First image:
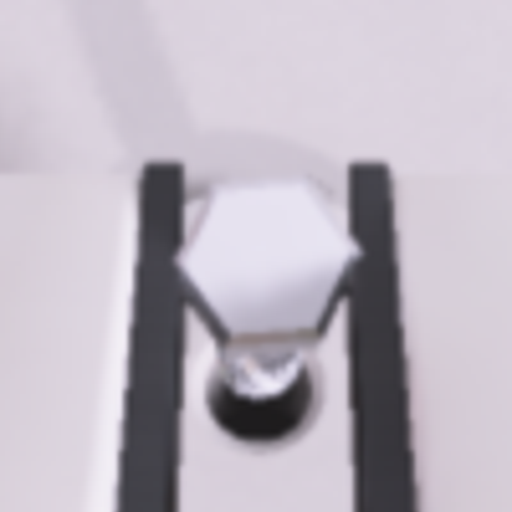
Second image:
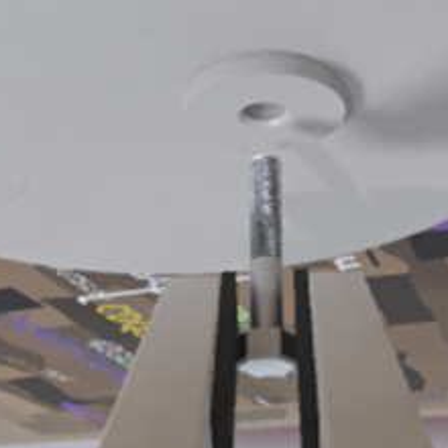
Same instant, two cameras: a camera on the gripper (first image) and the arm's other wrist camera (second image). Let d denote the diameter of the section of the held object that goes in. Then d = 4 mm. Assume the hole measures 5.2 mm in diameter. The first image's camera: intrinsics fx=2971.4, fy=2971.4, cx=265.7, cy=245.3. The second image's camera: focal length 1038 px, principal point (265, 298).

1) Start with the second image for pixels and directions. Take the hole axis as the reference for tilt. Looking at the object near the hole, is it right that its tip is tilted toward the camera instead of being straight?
No
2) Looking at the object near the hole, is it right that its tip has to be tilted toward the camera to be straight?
Yes
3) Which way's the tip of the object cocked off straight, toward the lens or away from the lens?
Away
